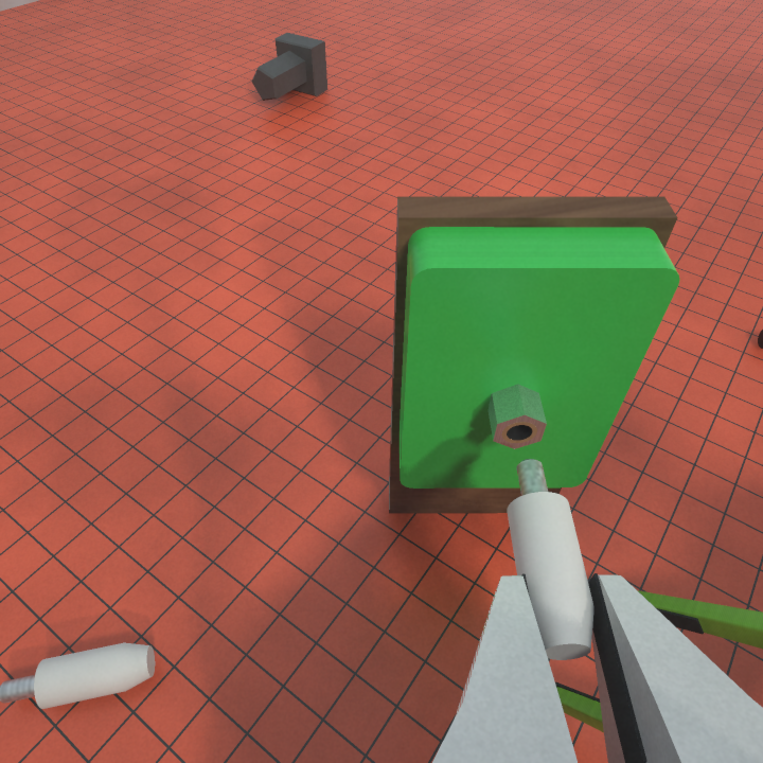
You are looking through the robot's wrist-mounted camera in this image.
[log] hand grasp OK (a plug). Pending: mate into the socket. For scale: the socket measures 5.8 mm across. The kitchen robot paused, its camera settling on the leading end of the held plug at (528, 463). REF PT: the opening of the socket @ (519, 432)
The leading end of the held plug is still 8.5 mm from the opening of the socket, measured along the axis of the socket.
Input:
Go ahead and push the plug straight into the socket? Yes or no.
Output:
No. Move the plug 0.1 cm left. Then slide it straight in.
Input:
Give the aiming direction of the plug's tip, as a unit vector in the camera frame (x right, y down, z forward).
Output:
[0.00, -0.73, 0.68]
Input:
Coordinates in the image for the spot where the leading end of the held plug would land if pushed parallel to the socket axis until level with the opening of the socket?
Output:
(522, 432)
